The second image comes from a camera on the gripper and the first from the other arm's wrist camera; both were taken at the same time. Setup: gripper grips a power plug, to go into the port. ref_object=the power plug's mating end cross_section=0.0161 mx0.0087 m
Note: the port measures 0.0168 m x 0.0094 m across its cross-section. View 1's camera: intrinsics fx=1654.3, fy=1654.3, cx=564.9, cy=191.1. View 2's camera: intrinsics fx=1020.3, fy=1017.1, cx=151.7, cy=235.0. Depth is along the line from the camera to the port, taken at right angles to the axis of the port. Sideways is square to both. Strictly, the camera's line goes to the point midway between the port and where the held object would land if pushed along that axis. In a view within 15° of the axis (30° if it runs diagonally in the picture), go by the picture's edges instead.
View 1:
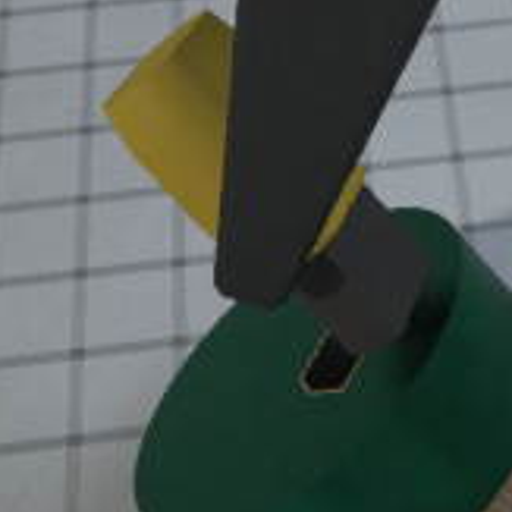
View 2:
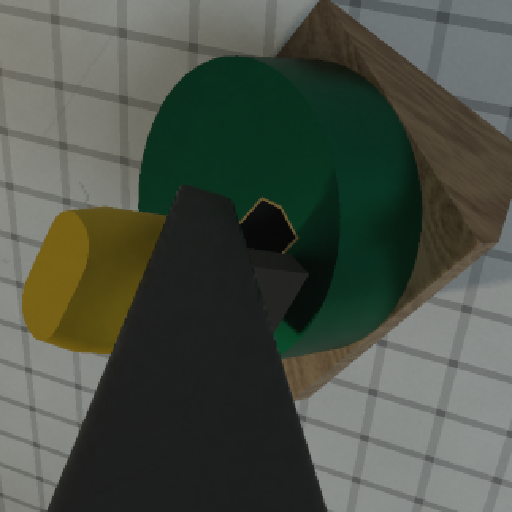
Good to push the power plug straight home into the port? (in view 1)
Not yet. Swing the power plug's tail end 10° to the near side, pivoting on its tip. Turn it 21° clockwise, as seen from its tail end. Shift the power plug 5.9 mm left and 8.8 mm to the far side. Then guide it straight in.
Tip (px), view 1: [391, 313]
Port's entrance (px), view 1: [347, 337]
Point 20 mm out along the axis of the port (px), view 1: [241, 231]
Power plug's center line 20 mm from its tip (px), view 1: [279, 191]
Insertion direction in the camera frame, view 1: [0.57, 0.67, 0.48]
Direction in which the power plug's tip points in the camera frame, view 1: [0.61, 0.73, 0.31]
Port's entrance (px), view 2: [255, 243]
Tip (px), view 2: [271, 298]
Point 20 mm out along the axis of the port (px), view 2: [158, 252]
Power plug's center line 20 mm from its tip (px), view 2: [173, 288]
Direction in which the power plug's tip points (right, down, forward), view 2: [0.79, 0.11, 0.60]
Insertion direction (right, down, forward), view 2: [0.81, -0.07, 0.58]
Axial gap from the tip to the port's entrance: 2.7 mm
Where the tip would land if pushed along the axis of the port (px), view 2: [283, 296]
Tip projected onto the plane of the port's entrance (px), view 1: [405, 328]
